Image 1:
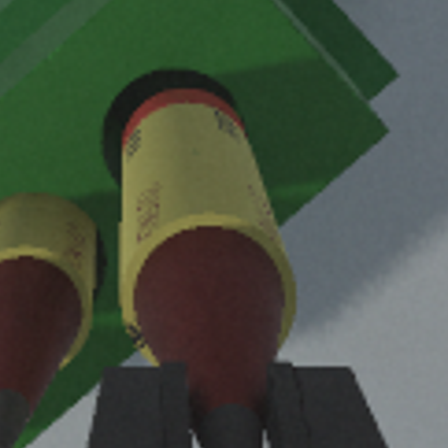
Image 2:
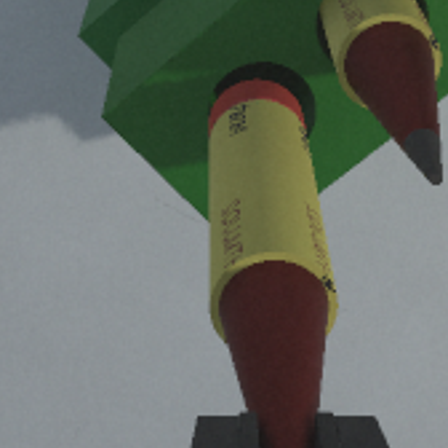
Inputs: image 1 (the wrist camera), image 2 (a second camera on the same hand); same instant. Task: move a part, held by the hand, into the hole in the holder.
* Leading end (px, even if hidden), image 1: [184, 148]
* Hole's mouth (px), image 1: [174, 139]
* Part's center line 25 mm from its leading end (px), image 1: [193, 202]
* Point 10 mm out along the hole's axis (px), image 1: [176, 158]
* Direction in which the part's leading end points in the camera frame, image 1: [0.00, -0.10, 1.00]
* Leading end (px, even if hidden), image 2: [256, 120]
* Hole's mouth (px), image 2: [261, 112]
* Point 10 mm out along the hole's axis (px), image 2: [264, 137]
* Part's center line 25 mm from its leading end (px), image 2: [262, 188]
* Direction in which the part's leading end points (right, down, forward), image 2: [0.00, -0.39, 0.92]
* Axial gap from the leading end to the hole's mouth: 4 mm
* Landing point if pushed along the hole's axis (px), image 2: [255, 111]
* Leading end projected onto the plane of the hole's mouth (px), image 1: [183, 141]

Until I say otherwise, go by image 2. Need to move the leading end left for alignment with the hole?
No

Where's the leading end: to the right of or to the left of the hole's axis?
Left

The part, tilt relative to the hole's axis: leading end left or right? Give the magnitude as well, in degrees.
0°
